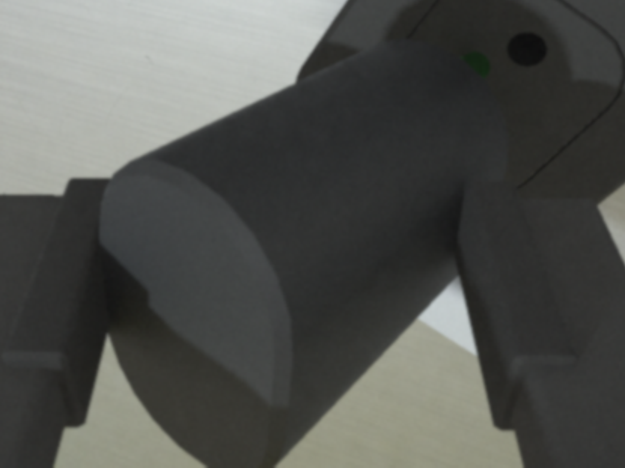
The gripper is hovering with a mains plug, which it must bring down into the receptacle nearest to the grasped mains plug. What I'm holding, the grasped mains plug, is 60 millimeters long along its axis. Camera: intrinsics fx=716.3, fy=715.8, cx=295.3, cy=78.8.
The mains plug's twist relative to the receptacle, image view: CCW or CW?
CCW
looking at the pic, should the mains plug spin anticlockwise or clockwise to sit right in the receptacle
clockwise
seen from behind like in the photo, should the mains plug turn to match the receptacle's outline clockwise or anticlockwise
clockwise
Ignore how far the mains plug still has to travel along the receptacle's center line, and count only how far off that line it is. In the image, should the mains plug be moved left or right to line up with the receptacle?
Right
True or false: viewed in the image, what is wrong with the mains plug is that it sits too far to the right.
False
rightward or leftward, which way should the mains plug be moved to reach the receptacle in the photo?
rightward
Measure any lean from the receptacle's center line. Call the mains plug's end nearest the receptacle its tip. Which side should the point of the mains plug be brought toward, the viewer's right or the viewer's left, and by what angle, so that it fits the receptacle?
The viewer's left, 20°
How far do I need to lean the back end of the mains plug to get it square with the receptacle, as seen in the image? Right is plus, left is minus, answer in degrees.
20°
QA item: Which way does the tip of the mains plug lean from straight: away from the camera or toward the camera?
The tip leans 4° away from the camera.
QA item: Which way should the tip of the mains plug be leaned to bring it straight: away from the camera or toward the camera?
The tip should be leaned 4° toward the camera.
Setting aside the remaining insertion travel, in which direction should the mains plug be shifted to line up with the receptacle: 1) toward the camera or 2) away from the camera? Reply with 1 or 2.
1
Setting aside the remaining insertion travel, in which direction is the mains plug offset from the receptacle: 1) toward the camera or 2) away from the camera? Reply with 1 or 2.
2
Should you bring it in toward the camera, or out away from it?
In toward the camera
